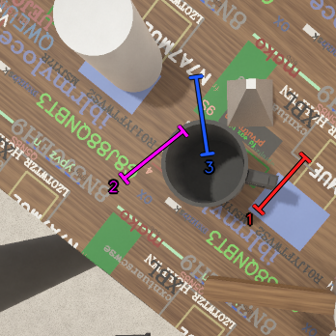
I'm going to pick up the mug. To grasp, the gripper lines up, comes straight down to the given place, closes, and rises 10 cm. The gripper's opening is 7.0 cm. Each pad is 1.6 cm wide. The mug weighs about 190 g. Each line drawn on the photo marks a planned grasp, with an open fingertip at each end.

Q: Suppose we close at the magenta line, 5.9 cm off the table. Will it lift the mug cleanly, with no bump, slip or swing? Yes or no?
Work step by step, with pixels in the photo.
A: Open fingertips: (124, 178) and (183, 131)
Way in: a finger hits the mug at (179, 127).
Answer: No
